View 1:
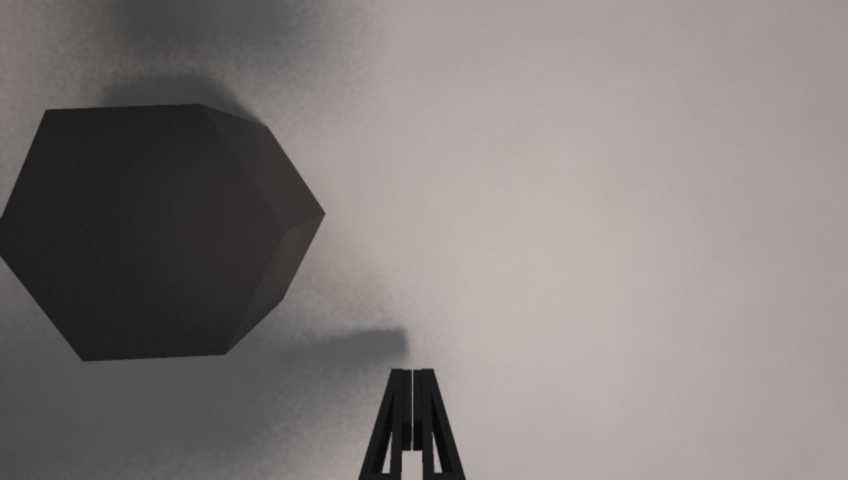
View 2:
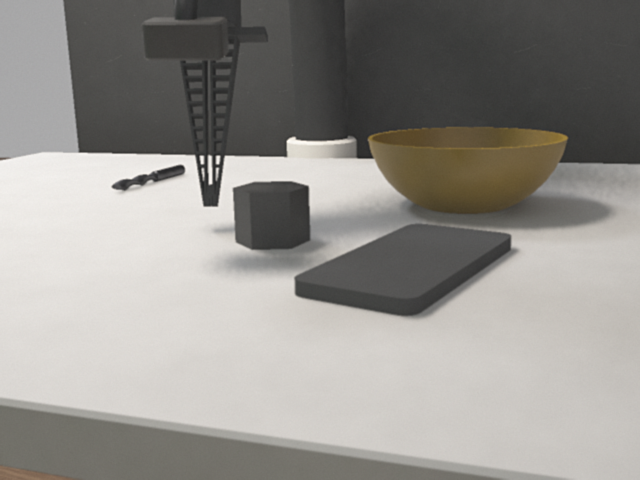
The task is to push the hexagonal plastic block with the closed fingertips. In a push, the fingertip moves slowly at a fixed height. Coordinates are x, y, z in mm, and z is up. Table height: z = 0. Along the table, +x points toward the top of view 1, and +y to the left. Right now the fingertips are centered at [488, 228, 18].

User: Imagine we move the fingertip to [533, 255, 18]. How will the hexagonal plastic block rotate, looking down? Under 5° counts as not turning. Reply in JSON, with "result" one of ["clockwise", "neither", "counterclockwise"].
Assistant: {"result": "counterclockwise"}

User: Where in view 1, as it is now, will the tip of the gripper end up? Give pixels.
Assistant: [288, 188]

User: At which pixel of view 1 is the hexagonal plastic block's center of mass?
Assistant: [190, 225]

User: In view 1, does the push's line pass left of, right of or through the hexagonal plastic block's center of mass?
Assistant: Right of it

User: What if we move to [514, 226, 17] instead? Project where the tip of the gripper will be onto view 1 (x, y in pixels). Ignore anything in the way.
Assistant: [419, 272]
